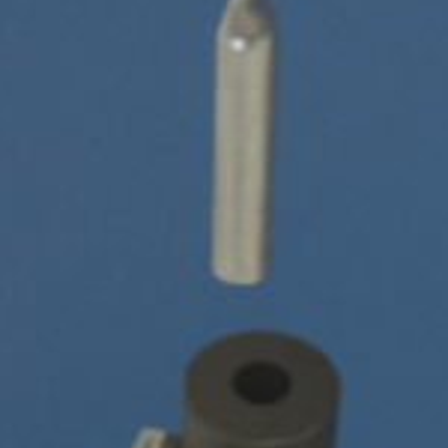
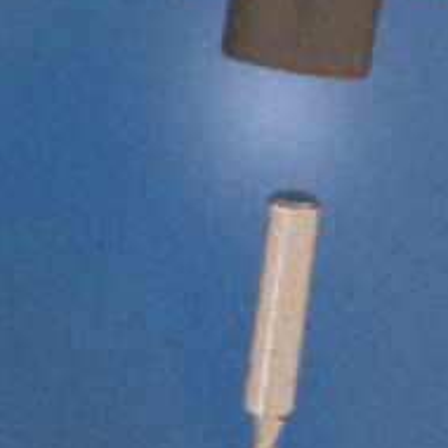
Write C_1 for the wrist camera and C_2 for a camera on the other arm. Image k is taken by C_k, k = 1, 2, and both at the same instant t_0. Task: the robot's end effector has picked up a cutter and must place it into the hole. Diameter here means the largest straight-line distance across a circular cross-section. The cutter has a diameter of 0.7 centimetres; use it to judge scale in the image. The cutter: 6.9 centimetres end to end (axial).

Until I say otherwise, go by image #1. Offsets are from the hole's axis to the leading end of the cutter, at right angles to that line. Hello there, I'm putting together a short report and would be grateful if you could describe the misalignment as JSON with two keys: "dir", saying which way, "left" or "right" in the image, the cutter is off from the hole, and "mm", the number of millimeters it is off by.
{"dir": "left", "mm": 3}
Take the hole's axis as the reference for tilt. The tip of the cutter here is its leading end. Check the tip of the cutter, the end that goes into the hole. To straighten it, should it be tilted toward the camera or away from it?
Away from it
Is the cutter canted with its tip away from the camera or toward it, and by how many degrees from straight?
Tip toward the camera, 4°
